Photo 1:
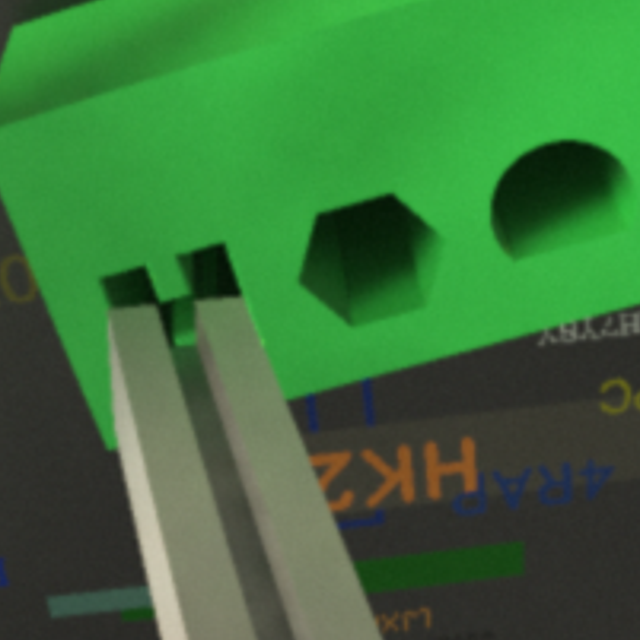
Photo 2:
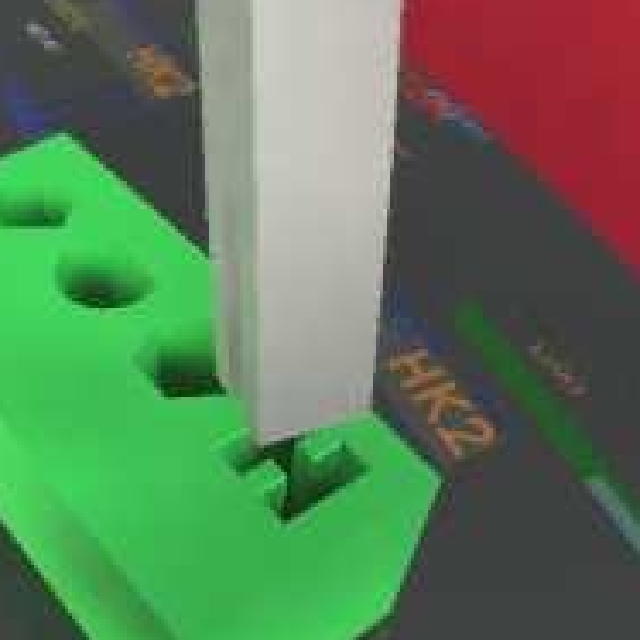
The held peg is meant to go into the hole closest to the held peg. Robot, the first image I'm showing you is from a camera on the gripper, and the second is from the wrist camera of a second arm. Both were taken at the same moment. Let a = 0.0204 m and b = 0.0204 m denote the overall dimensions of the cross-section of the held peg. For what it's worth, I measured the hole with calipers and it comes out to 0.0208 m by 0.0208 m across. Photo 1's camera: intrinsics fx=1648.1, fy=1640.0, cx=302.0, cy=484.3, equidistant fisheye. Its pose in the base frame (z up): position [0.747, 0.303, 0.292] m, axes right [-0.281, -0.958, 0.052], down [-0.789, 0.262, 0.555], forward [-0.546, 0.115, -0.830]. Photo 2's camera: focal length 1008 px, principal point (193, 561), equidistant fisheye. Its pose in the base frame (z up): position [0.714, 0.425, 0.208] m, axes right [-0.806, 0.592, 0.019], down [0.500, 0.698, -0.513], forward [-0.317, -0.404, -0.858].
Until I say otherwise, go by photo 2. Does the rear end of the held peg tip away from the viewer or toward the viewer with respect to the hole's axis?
Away
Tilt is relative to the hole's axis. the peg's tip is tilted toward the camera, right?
yes
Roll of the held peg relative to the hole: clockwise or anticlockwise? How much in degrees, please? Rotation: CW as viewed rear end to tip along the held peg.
Clockwise, 17°
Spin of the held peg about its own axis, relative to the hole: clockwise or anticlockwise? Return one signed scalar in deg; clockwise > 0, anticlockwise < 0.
17
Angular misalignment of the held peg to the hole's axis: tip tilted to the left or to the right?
Right
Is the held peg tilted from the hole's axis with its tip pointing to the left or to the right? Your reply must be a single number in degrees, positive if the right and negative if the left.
5
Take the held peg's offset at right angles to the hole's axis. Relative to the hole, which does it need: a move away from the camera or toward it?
away
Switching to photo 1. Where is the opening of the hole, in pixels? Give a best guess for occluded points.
(182, 315)
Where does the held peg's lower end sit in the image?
(176, 359)
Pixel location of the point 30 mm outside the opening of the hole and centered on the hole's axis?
(180, 410)
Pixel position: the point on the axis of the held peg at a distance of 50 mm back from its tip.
(232, 542)
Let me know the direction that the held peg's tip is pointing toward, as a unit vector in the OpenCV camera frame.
[-0.21, -0.53, 0.82]
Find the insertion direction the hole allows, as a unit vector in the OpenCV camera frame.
[-0.05, -0.56, 0.83]
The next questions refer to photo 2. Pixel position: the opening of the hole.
(292, 458)
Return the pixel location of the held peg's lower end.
(290, 398)
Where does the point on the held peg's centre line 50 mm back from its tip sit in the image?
(294, 142)
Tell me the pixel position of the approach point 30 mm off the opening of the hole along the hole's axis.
(309, 351)
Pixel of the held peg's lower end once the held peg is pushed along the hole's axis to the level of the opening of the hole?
(281, 463)
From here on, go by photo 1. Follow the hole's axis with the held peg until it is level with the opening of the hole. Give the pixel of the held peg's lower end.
(178, 301)
